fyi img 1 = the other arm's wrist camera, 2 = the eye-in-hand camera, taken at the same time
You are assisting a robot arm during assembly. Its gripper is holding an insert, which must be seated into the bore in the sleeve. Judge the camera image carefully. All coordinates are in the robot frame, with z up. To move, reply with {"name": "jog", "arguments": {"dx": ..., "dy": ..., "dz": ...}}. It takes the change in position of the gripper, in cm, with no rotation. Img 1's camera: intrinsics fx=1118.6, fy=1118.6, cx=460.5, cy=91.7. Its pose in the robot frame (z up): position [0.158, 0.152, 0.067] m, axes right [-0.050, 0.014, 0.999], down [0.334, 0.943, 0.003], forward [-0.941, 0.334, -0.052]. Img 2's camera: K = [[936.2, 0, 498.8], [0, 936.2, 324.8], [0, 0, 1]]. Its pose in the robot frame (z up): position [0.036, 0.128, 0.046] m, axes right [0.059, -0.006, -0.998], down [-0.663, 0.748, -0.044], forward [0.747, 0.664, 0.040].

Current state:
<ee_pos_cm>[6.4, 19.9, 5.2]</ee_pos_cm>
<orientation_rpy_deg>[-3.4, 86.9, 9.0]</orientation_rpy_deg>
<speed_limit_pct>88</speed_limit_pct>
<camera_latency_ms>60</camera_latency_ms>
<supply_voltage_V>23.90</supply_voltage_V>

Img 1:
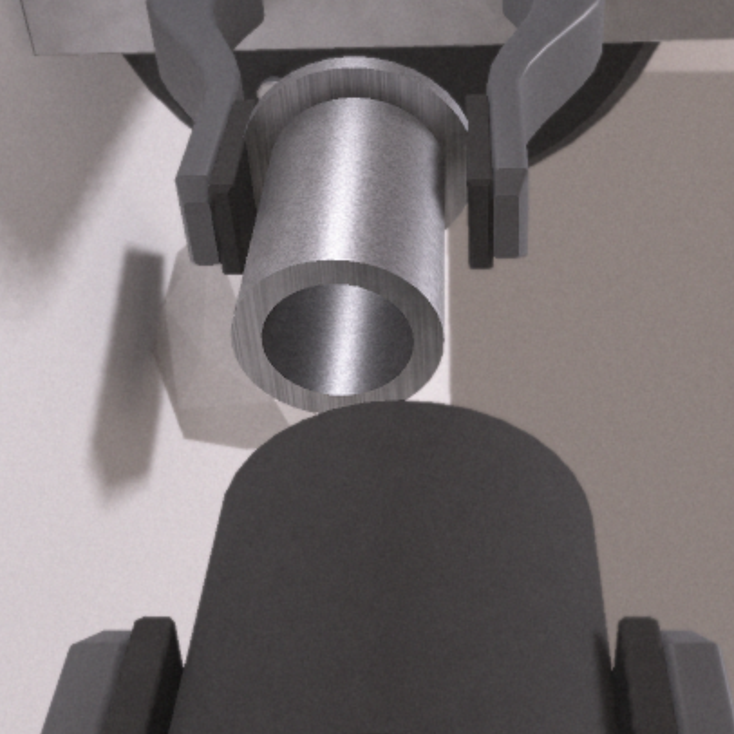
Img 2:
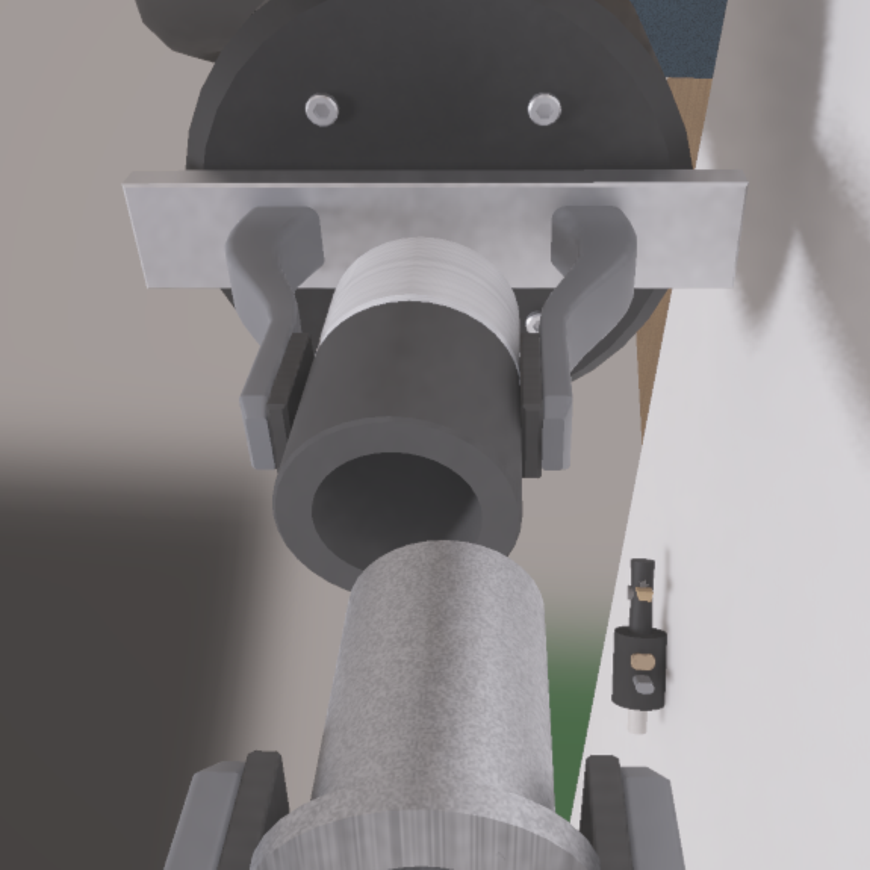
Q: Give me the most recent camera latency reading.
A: 60 ms
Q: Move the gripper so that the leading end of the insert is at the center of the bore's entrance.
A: {"name": "jog", "arguments": {"dx": 1.5, "dy": 0.6, "dz": 0.7}}
